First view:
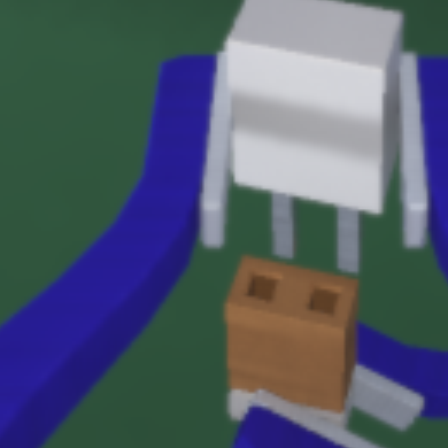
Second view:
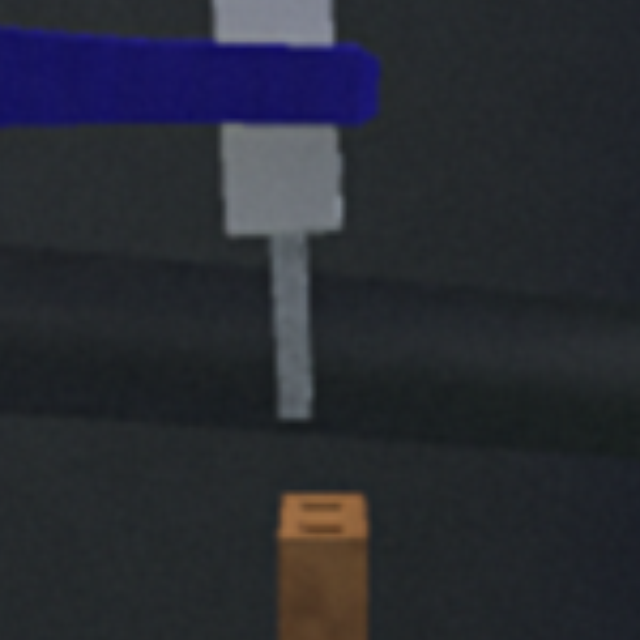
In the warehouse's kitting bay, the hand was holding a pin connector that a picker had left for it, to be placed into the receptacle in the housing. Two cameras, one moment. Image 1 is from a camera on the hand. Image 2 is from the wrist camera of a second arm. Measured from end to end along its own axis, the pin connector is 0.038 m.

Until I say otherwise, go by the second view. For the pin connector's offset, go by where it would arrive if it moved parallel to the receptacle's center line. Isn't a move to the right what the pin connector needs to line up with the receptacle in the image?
Yes

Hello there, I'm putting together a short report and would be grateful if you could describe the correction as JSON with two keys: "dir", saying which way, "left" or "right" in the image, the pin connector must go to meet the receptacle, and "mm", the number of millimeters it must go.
{"dir": "right", "mm": 2.3}

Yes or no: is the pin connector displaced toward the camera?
Yes

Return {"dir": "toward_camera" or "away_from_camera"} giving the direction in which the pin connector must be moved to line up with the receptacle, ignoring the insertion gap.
{"dir": "away_from_camera"}

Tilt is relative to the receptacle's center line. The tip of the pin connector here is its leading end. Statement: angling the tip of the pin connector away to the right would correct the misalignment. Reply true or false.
false

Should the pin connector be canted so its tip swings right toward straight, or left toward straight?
Left
